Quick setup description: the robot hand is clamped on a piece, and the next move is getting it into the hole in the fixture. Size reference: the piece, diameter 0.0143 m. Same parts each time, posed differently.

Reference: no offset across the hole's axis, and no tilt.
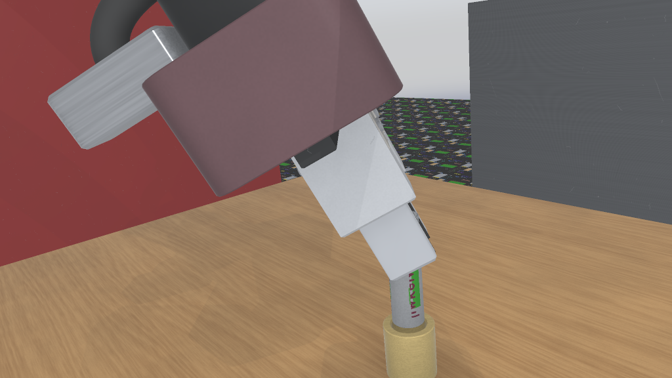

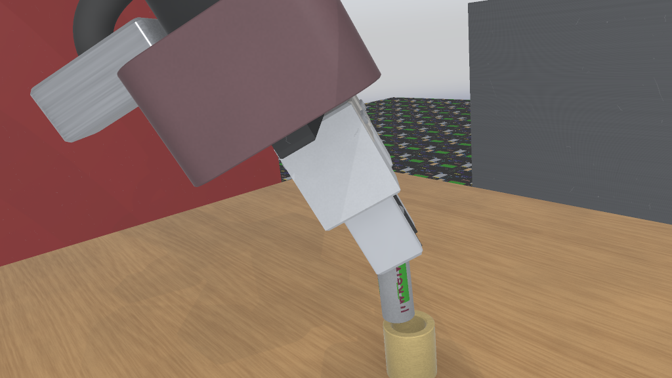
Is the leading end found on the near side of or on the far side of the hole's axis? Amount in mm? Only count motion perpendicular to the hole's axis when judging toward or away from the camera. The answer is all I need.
1 mm to the near side
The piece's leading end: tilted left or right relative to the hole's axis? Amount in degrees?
2° right
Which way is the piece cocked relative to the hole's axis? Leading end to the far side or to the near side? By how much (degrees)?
0°
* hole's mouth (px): [408, 322]
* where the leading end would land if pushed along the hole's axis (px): [399, 324]
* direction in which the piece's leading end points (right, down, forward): [0.14, 0.95, 0.28]
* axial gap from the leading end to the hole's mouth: 5 mm

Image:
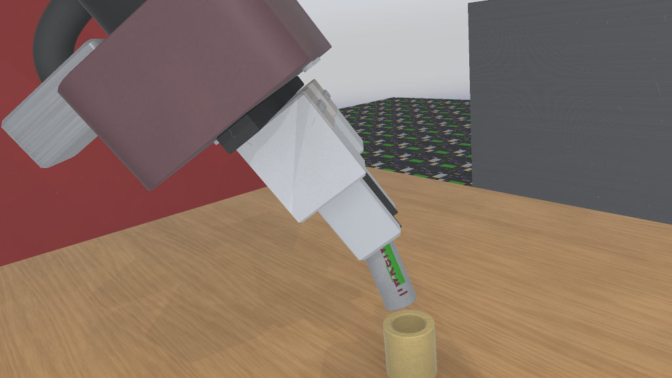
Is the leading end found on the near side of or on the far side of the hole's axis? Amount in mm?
6 mm to the near side
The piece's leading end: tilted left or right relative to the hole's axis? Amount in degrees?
19° right
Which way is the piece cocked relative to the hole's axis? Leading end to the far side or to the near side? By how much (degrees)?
11° to the near side
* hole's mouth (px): [408, 322]
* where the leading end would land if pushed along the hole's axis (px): [403, 329]
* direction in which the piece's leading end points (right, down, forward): [0.39, 0.92, 0.05]
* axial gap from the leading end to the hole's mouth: 13 mm
